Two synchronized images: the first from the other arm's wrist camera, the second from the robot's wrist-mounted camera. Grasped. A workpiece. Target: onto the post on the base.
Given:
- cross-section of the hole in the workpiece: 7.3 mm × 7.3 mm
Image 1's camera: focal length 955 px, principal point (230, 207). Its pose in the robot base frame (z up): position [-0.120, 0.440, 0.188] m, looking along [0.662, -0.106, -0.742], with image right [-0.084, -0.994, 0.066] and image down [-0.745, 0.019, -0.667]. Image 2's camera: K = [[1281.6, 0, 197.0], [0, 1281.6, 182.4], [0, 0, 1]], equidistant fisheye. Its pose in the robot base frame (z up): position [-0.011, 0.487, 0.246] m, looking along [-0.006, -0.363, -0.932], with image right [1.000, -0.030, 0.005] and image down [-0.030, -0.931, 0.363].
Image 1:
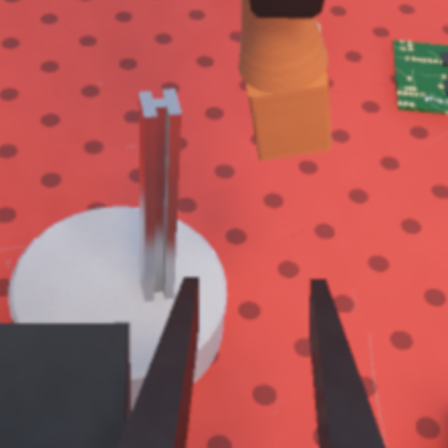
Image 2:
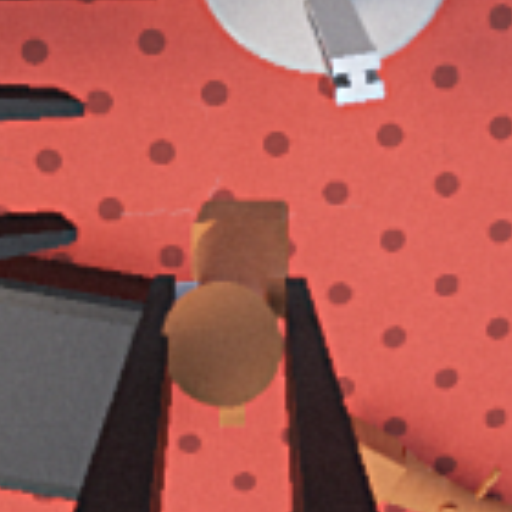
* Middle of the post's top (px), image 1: (159, 102)
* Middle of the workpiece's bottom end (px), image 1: (290, 128)
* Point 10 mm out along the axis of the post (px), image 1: (160, 59)
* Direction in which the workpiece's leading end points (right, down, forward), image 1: [0.12, 0.58, 0.80]
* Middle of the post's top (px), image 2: (357, 78)
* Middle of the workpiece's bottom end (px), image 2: (246, 241)
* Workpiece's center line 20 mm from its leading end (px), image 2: (238, 275)
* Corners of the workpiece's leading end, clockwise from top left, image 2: (201, 199), (287, 198), (289, 281), (204, 283)
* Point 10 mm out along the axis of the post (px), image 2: (366, 99)
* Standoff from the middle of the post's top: 9.1 mm
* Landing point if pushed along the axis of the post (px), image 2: (243, 216)
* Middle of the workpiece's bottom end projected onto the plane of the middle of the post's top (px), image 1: (284, 167)
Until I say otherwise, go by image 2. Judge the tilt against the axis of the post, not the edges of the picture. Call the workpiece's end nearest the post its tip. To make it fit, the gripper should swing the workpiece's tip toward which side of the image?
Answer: Left
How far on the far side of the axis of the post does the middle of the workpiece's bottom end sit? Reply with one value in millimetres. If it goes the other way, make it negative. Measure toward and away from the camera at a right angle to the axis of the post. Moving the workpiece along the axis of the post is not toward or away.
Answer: 16.8
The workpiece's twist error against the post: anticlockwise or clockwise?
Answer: The twist error is clockwise.
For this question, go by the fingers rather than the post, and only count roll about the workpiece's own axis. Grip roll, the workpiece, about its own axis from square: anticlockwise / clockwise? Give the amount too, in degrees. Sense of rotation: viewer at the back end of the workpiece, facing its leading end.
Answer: 3 degrees anticlockwise
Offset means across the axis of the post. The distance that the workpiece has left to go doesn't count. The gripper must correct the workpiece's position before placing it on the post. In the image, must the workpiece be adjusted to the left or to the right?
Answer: To the right
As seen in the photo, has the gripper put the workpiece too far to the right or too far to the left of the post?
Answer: It has put it too far to the left.
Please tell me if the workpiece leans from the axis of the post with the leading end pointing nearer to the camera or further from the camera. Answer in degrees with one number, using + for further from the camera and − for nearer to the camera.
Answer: 12
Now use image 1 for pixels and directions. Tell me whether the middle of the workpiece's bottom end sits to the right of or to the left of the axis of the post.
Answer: Right
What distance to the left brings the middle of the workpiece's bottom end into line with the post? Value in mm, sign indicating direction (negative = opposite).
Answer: 23.0
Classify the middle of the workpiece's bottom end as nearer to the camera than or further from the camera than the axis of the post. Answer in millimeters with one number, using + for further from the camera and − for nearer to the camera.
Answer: -13.8
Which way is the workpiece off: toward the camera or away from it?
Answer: Toward the camera, 13.8 mm.
